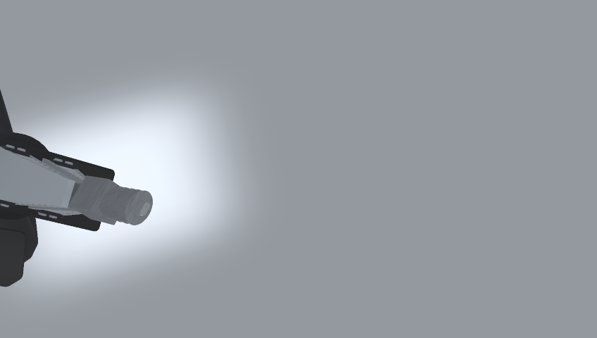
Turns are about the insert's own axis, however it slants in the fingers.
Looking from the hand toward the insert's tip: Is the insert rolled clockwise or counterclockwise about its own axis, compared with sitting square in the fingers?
Counterclockwise
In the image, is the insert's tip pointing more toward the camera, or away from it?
Toward
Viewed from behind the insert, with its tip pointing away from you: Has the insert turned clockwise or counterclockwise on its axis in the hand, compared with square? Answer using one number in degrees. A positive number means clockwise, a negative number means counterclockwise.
-17
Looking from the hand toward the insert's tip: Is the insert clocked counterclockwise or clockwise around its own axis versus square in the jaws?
Counterclockwise
